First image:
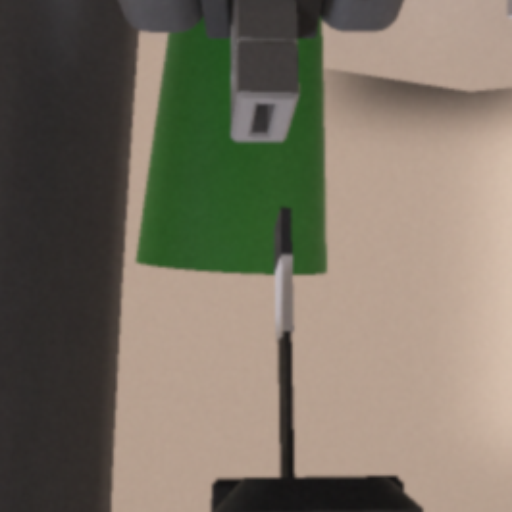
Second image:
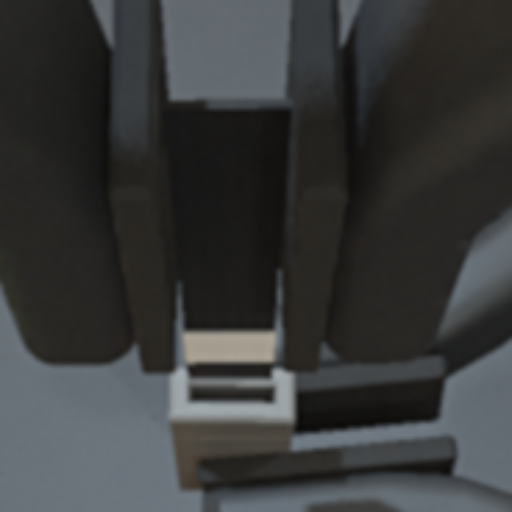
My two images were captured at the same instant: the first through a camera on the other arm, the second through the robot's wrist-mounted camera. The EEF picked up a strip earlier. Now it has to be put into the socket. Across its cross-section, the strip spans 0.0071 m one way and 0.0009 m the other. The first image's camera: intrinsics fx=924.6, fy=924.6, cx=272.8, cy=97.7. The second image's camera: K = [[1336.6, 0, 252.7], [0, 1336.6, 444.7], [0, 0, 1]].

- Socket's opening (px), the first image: (262, 121)
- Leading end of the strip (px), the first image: (282, 218)
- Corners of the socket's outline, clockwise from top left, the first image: (257, 104), (275, 105), (267, 136), (250, 136)
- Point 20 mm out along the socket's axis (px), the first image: (265, 351)
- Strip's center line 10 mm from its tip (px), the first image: (284, 337)
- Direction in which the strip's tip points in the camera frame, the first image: [-0.01, -0.92, 0.38]
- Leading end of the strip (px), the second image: (229, 374)
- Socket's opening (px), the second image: (232, 393)
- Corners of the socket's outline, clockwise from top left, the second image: (189, 384), (275, 385), (275, 401), (189, 400)
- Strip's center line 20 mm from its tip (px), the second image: (229, 272)
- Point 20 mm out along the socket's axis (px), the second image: (232, 303)
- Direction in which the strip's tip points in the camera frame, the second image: [-0.01, 0.31, 0.95]
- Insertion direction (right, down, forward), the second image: [-0.01, 0.31, 0.95]
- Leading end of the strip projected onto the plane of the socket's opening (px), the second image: (230, 409)
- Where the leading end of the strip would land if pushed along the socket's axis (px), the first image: (280, 122)
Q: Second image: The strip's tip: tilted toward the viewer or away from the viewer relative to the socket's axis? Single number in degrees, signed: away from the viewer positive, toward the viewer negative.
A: 0
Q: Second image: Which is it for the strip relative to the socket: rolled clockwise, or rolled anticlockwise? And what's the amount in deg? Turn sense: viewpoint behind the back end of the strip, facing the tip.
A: 1° anticlockwise
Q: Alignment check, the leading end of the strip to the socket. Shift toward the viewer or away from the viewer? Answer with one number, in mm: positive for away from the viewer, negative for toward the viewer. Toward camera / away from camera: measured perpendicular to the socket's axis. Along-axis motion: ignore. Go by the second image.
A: 1.6
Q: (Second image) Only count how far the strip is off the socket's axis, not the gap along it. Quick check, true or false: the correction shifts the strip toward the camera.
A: False
